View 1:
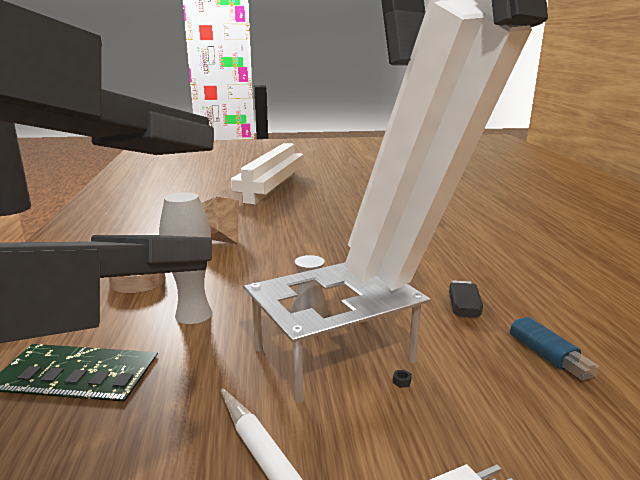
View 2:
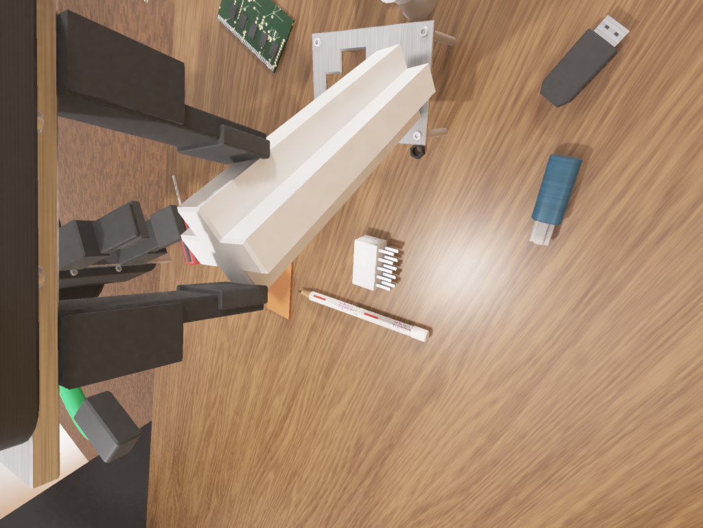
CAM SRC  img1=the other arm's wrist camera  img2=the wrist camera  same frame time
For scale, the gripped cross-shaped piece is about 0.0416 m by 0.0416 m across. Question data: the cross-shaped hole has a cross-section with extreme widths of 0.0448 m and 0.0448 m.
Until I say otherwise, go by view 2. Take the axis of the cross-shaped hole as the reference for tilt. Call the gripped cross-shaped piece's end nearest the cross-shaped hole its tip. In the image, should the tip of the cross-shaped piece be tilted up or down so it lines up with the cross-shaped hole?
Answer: down
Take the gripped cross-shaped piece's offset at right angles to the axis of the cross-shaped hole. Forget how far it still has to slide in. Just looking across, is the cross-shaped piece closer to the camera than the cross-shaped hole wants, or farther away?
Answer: closer
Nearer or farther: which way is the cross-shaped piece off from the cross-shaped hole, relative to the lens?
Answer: Nearer
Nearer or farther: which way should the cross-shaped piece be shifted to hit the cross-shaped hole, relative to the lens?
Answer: Farther
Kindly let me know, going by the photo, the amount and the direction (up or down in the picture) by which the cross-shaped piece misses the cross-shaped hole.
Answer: Up, 3.9 mm
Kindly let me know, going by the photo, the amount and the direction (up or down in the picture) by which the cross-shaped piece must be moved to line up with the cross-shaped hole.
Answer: Down, 3.9 mm
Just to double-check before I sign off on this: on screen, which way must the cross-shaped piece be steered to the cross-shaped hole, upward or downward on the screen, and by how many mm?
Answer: Downward, 3.9 mm
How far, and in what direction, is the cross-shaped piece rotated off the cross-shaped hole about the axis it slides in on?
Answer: 10.1 degrees counterclockwise
